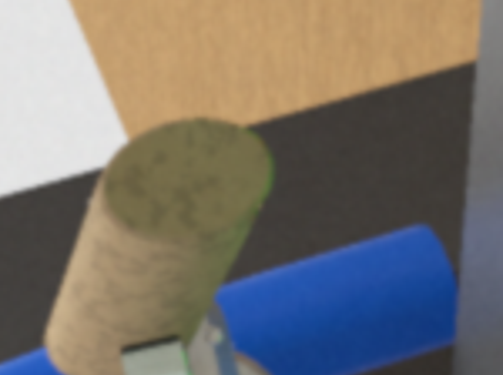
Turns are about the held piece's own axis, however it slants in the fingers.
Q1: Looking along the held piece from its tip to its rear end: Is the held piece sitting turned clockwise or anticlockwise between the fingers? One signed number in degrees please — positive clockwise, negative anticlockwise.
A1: -10
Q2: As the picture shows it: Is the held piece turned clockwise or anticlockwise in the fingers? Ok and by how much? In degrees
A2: 10° anticlockwise
